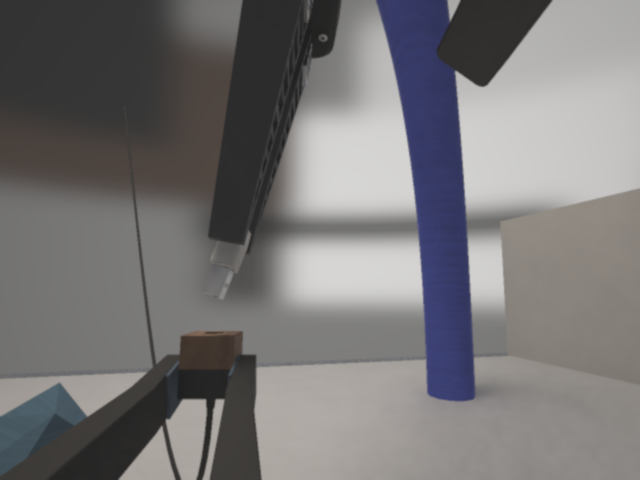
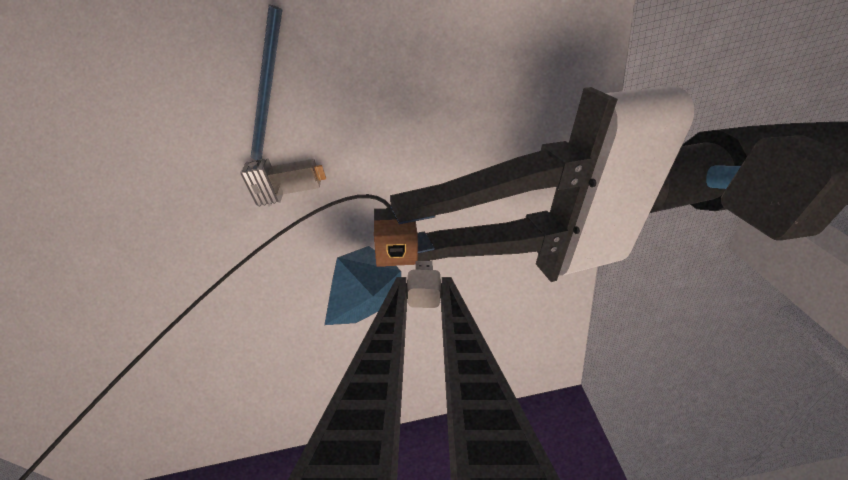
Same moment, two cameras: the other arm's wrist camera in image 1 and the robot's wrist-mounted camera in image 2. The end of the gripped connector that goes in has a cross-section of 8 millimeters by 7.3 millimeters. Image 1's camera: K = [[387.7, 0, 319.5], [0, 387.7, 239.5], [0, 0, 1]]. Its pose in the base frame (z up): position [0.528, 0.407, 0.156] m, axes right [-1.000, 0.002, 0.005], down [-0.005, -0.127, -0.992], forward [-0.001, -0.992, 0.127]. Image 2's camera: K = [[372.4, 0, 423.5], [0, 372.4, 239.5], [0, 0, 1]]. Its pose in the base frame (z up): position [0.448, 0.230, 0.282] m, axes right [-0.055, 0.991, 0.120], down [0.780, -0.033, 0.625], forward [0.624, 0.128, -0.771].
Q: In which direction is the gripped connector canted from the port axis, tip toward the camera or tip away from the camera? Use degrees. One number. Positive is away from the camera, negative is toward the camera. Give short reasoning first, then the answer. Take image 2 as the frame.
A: Tip at (423, 267)
20 mm back along its center line: (423, 287)
If it were straight, that would be at (428, 299)
The difference has a component of 10.0 px toward the camera
At about 1.58 px/mm, that's 10.0 / 1.58 = 6.3 mm
Its tail end leans asin(6.3 / 20) = 18° that way, so its tip points away from the camera
Final answer: 18
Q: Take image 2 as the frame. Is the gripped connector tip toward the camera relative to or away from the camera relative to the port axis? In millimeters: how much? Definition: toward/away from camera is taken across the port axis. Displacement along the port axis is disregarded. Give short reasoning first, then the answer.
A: Image 2: tip at (423, 267), port at (396, 251)
Image 1: tip at (212, 296), port at (214, 332)
Let g be the gap along the axis, d the offset away from image 2's camera, and s the offset to the right in image 2
s ≈ 12.8 mm
In image 2 it looks 8.8 mm out along the axis: 0.65 g + 0.76 d - 0.04 s = 8.8
In image 1 it looks 14.1 mm out along the axis: 1.0 g + 0.01 d - 0.08 s = 14.1
Solving: g = 15.1 mm, d = -0.7 mm
Final answer: Toward, 0.7 mm
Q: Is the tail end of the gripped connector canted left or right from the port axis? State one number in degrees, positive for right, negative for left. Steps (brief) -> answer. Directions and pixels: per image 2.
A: Tip at (423, 267)
20 mm back along its center line: (423, 287)
If it were straight, that would be at (428, 299)
The difference has a component of 3.4 px left
At about 2.31 px/mm, that's 3.4 / 2.31 = 1.5 mm
Its tail end leans asin(1.5 / 20) = 4° that way, so its tip points right
Final answer: -4
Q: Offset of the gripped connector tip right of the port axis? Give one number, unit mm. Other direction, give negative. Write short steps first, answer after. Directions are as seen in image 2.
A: Tip at (423, 267), port at (396, 251)
Gap along the axis ≈ 15.1 mm
Pushed straight in, it lands at (421, 247)
Its miss has a component of 25.0 px right
Scale that way ≈ 1.96 px/mm
Offset = 25.0 / 1.96 = 12.8 mm
Final answer: 12.8
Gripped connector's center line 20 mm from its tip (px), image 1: (231, 249)
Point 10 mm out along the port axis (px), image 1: (215, 308)
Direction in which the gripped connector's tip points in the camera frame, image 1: [-0.31, 0.92, -0.25]
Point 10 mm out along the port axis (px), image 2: (397, 264)
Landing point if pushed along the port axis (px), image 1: (210, 335)
